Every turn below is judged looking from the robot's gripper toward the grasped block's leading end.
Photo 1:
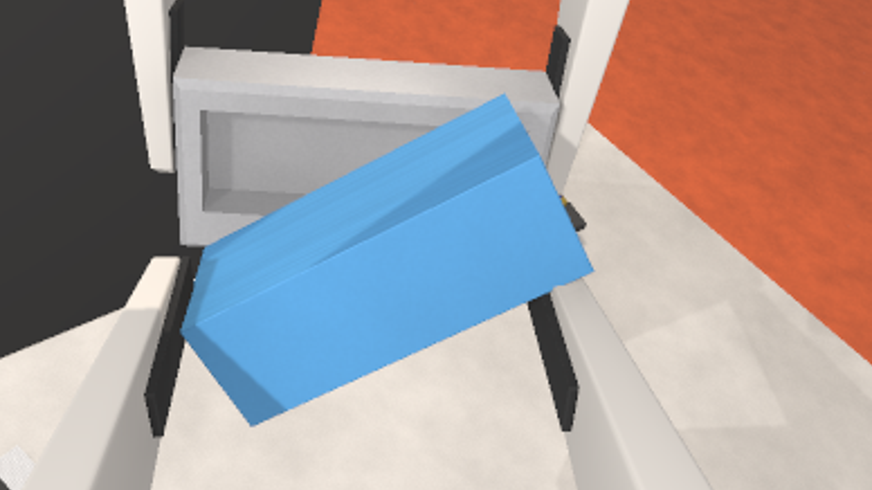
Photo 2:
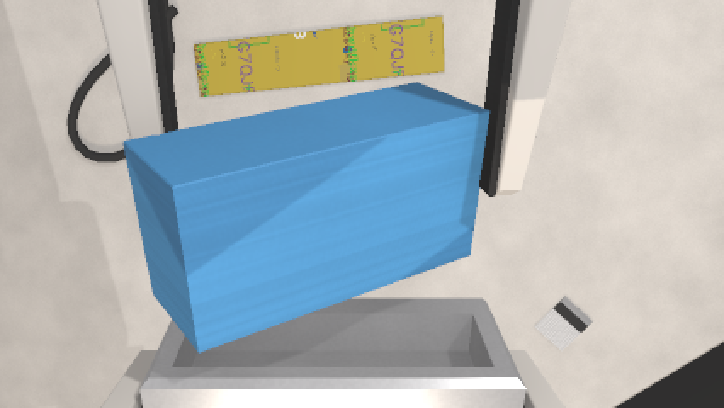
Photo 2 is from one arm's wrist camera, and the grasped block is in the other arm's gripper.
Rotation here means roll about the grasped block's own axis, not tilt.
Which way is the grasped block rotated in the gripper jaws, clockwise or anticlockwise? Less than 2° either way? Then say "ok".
anticlockwise
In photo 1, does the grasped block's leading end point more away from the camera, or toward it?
away
